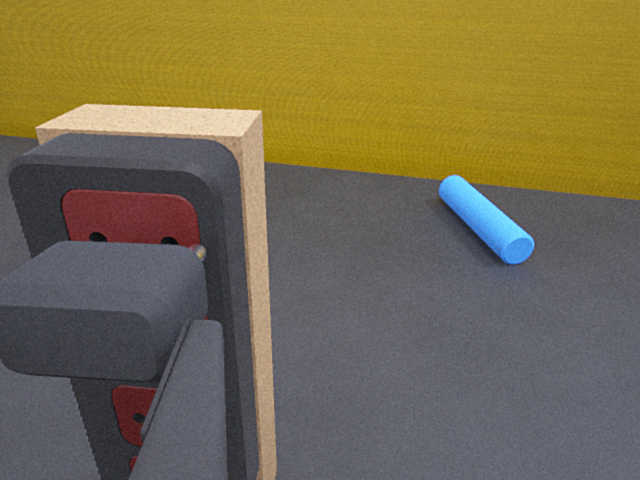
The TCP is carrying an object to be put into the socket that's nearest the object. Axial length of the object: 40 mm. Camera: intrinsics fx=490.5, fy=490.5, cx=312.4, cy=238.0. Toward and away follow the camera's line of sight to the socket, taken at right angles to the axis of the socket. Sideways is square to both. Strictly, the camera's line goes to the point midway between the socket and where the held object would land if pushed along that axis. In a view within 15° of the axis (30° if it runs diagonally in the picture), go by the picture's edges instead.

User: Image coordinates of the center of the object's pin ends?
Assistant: (160, 250)
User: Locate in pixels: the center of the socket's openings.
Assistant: (133, 242)
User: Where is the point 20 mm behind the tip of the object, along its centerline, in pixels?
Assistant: (124, 288)
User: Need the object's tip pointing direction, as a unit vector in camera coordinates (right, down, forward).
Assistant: [0.09, -0.38, 0.92]
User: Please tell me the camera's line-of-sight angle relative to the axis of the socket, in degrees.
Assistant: 39
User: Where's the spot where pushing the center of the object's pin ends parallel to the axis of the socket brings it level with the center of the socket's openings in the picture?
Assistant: (166, 242)
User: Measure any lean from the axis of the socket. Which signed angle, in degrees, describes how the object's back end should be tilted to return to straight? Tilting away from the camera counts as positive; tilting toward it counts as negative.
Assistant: +6°
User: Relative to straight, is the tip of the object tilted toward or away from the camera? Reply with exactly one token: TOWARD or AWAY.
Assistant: AWAY
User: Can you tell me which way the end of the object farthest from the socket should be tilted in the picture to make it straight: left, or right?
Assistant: Right
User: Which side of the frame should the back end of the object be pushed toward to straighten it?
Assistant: Right
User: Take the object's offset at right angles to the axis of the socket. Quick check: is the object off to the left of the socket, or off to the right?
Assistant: It's off to the right.
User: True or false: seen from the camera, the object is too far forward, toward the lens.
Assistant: True
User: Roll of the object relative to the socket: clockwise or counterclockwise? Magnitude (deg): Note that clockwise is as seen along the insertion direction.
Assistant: 1 degree counterclockwise
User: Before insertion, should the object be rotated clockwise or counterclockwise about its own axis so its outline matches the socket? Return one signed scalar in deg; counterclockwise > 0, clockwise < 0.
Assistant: -1
